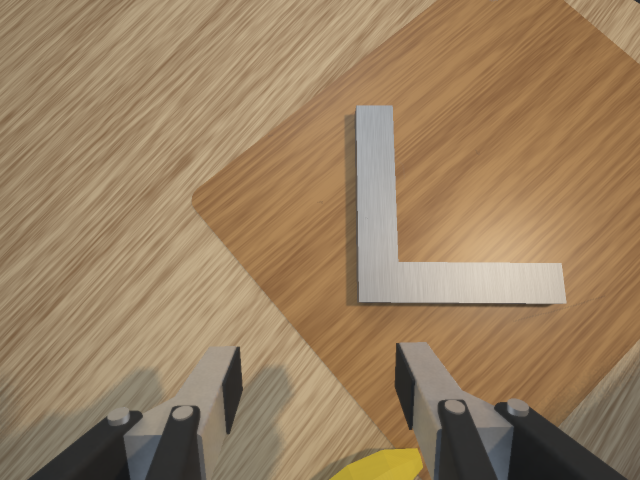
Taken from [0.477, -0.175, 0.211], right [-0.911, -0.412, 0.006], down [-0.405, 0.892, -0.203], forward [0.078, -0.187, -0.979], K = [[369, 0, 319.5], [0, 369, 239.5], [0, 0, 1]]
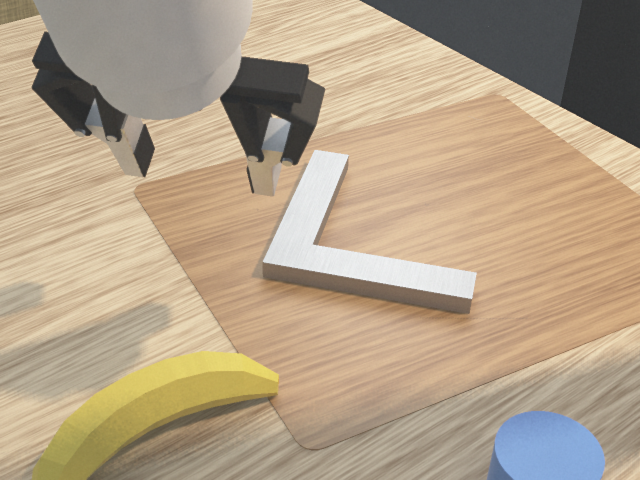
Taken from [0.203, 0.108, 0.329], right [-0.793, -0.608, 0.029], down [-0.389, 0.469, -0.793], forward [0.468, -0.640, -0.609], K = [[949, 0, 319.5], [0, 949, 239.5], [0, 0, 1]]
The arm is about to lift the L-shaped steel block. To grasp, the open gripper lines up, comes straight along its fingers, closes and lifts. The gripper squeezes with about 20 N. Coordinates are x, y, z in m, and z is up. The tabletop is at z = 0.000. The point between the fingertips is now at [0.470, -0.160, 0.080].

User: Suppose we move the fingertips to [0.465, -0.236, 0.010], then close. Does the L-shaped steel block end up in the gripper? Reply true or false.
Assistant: true

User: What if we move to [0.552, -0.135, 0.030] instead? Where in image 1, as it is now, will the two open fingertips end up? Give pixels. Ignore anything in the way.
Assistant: [84, 330] and [194, 327]

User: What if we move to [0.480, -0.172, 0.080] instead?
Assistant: [231, 324] and [381, 321]

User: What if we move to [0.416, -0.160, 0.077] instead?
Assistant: [388, 436] and [542, 433]
